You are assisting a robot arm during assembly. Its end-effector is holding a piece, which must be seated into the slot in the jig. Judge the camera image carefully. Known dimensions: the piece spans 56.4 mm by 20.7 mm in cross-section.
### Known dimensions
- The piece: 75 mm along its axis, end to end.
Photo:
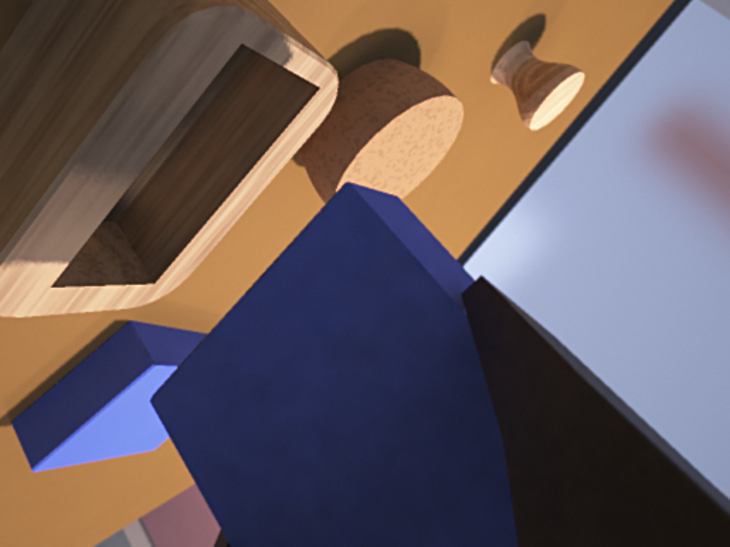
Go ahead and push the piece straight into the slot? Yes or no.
Yes. It's lined up and straight, so push it straight in.

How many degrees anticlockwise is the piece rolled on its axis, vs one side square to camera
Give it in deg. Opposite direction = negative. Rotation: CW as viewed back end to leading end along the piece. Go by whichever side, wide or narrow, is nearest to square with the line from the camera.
29

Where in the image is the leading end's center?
(274, 293)

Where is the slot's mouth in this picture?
(190, 183)

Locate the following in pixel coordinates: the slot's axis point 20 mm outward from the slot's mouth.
(241, 253)

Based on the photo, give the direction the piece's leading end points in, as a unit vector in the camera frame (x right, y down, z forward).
[-0.61, -0.69, 0.38]

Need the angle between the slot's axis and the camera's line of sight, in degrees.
56

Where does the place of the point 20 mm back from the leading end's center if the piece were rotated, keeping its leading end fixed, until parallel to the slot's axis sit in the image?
(336, 378)

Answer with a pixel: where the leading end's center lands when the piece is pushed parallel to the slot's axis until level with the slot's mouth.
(196, 184)
